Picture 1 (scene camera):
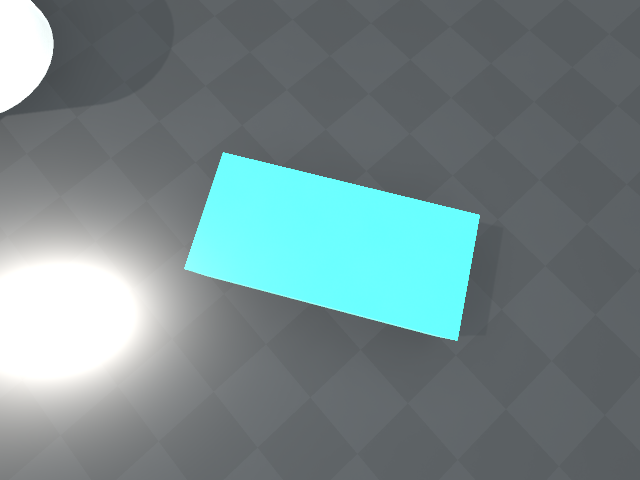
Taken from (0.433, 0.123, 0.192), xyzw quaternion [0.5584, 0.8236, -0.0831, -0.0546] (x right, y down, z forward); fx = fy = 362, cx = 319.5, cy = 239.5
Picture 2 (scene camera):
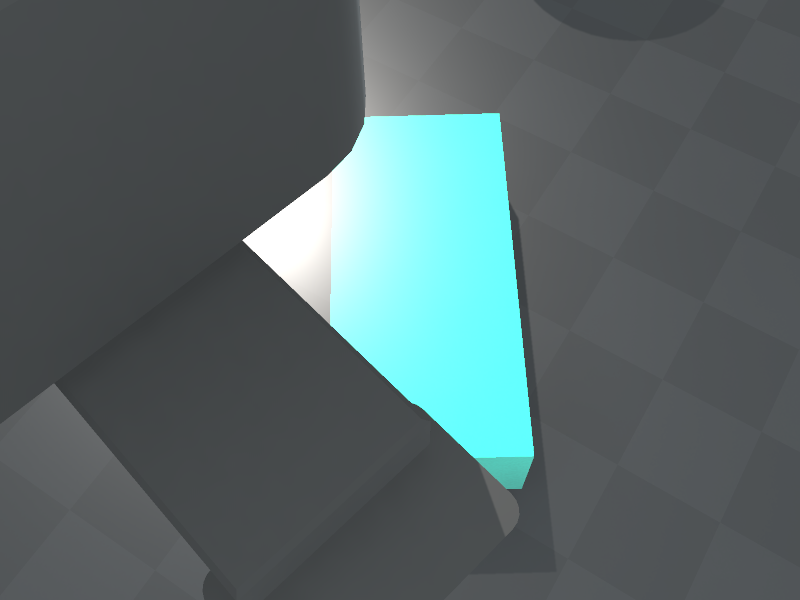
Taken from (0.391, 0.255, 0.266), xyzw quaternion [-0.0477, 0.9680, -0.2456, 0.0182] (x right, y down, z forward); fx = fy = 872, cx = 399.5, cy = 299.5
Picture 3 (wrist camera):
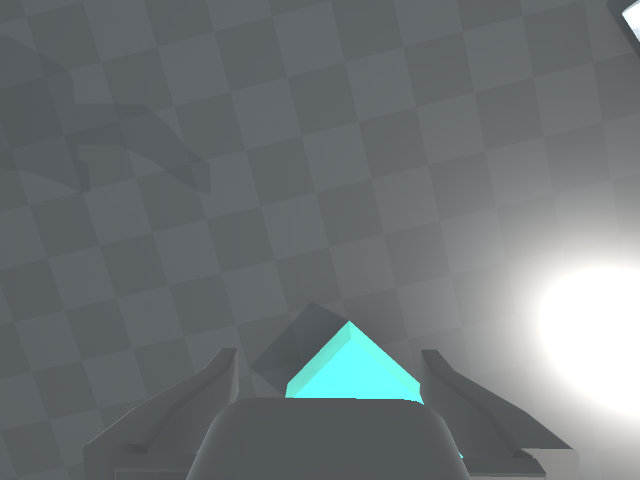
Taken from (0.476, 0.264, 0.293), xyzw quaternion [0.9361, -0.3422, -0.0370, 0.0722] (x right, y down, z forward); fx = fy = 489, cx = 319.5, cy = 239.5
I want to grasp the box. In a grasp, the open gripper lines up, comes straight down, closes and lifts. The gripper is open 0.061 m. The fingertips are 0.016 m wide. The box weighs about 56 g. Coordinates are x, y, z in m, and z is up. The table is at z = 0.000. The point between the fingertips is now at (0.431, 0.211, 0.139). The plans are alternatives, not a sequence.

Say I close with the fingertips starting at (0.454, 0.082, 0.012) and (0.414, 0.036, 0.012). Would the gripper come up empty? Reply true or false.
true

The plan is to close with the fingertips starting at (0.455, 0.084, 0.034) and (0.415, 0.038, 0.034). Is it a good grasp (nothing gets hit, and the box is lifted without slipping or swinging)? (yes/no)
no
